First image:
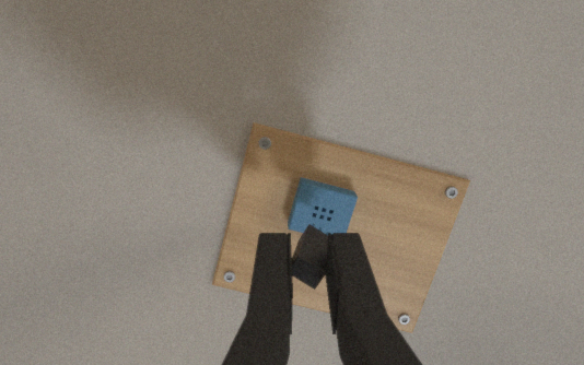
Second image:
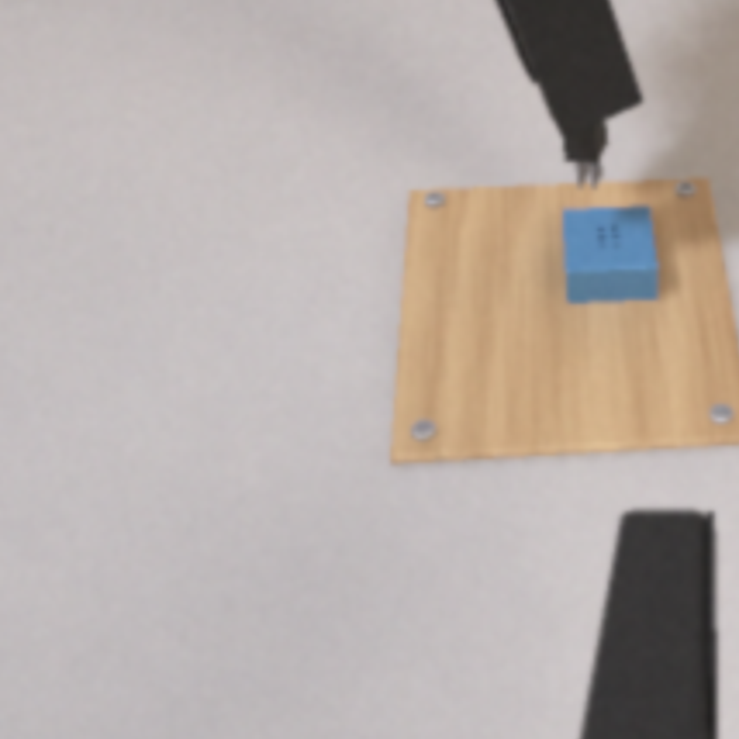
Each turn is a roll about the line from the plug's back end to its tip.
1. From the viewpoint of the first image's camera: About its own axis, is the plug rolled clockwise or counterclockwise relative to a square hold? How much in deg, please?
30° clockwise
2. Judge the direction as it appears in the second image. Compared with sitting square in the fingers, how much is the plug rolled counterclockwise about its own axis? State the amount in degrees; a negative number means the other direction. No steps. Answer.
-30
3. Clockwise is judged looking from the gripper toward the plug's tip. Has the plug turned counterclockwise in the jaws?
no
